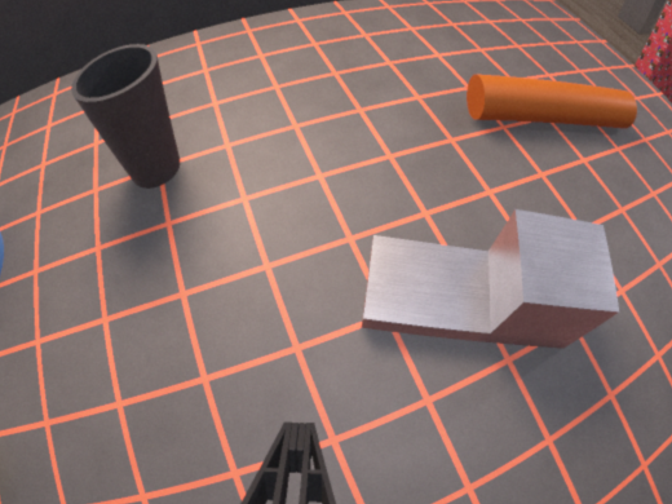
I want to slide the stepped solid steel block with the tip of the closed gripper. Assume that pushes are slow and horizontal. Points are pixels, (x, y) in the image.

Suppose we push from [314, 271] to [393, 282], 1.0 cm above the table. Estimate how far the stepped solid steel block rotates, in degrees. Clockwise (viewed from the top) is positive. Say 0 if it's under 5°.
0
